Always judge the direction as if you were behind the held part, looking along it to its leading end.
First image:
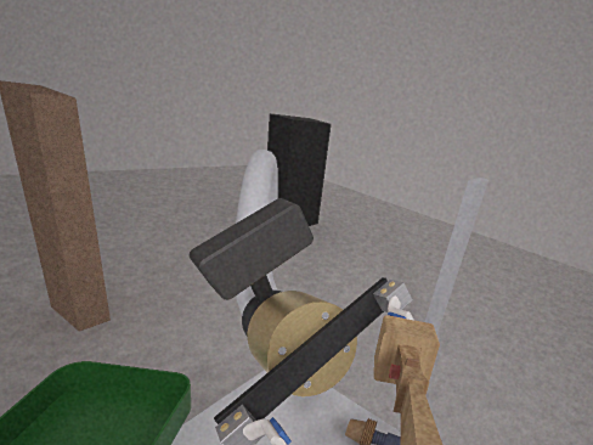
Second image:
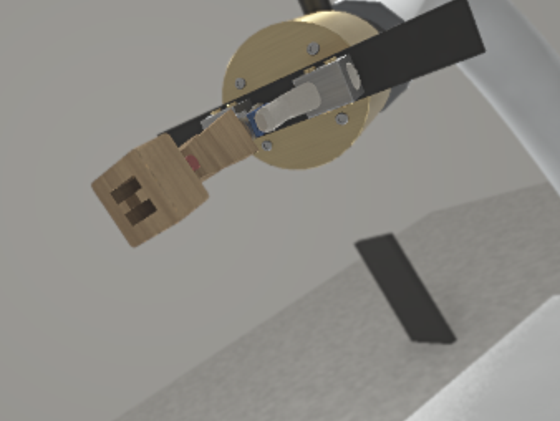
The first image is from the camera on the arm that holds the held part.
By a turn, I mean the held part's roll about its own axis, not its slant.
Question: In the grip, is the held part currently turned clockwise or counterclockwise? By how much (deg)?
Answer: clockwise, 12°
